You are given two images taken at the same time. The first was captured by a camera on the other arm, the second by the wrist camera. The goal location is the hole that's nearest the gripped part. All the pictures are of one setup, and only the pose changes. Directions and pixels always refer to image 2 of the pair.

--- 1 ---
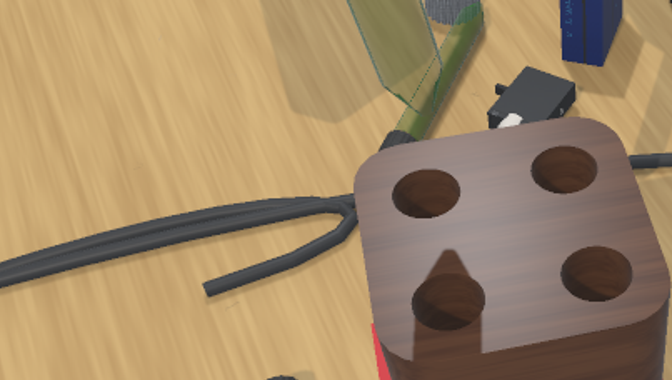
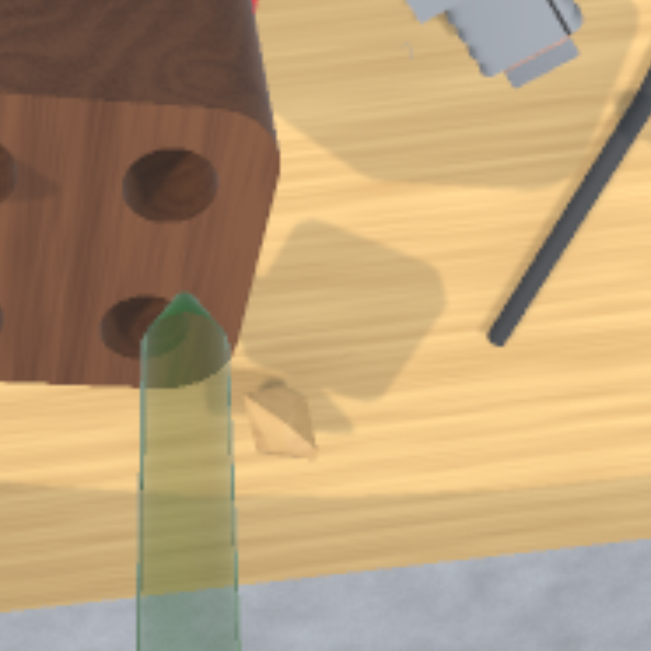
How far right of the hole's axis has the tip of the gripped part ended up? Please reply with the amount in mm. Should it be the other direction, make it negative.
0.1
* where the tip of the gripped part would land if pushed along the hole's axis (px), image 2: [173, 202]

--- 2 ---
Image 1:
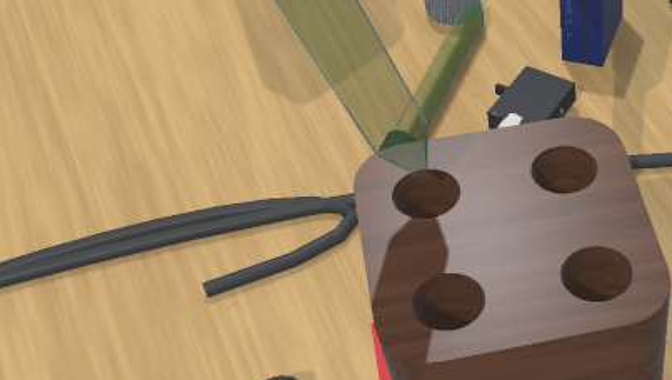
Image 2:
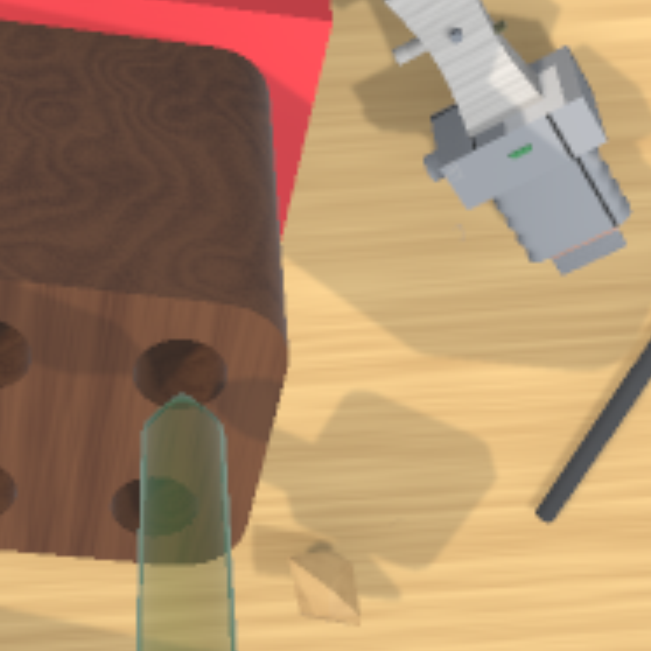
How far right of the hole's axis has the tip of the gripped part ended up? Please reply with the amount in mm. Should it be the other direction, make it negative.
0.3
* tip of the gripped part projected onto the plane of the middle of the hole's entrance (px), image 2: [182, 374]

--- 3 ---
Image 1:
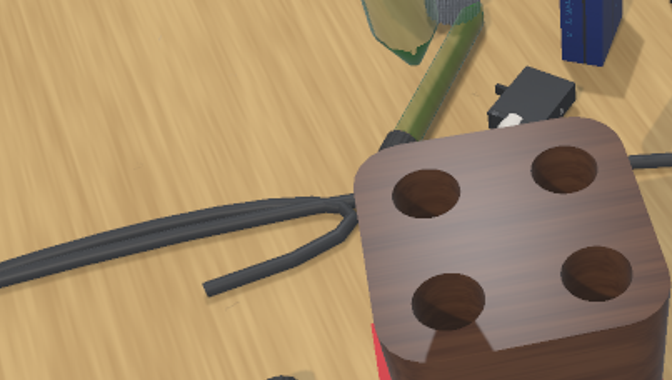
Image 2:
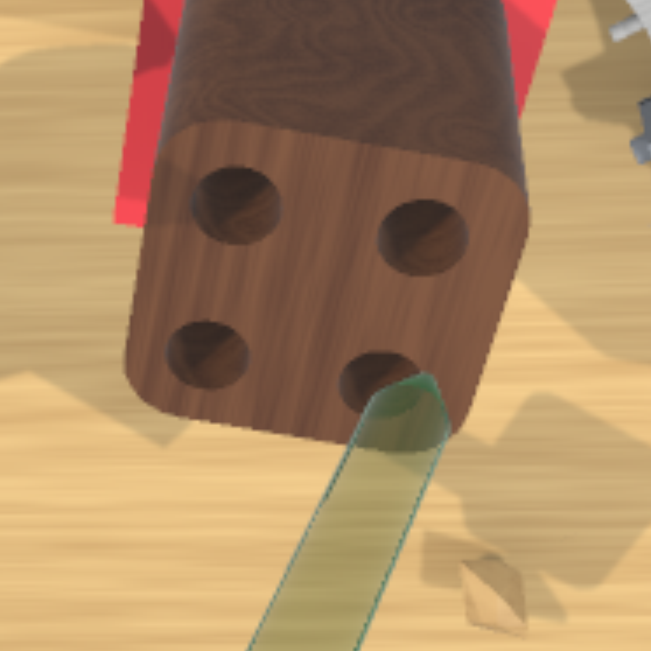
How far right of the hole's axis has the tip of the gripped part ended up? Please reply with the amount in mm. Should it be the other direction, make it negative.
-0.3
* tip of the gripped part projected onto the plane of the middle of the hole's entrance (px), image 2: [421, 254]
